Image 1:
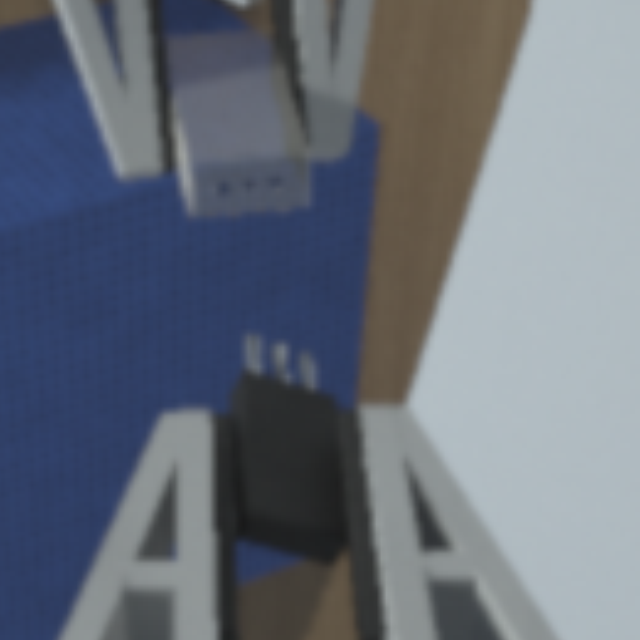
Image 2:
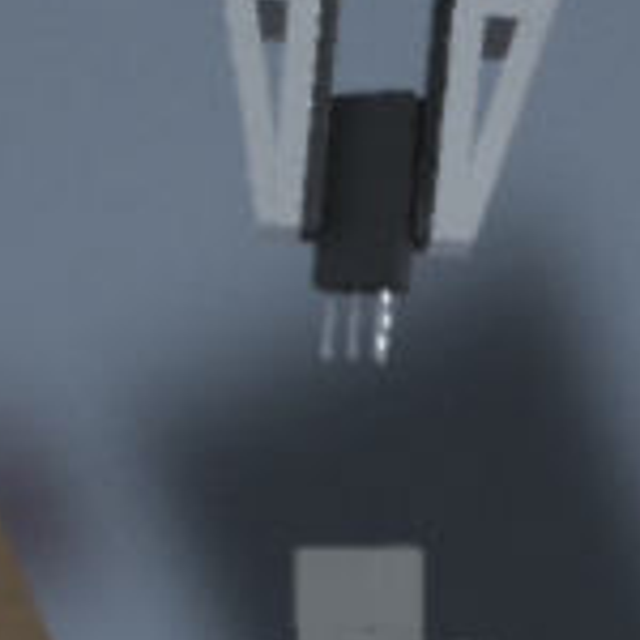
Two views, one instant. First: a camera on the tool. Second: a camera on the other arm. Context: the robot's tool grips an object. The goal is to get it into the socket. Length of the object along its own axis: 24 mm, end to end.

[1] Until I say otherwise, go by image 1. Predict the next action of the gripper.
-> Tilt the object's back end 6° right and 2° to the far side, pivoting on its tip. Twist it 24° counterclockwise, as seen from its back end. Move the object 1.1 mm right and 4.9 mm to the near side. Then slide it straight in.
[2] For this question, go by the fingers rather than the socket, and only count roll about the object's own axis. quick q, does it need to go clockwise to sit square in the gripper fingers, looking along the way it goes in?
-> no
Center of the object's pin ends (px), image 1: (278, 348)
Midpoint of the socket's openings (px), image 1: (249, 186)
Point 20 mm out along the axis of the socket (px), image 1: (283, 313)
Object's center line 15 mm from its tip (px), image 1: (287, 460)
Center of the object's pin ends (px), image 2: (353, 359)
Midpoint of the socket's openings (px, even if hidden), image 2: (357, 549)
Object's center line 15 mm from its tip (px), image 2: (368, 199)
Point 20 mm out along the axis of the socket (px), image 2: (353, 330)
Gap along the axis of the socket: 18.3 mm
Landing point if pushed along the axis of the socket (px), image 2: (356, 552)
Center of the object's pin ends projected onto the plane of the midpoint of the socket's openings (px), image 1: (248, 231)
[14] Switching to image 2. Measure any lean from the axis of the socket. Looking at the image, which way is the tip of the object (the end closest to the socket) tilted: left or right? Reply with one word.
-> left
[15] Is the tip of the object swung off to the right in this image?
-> No.
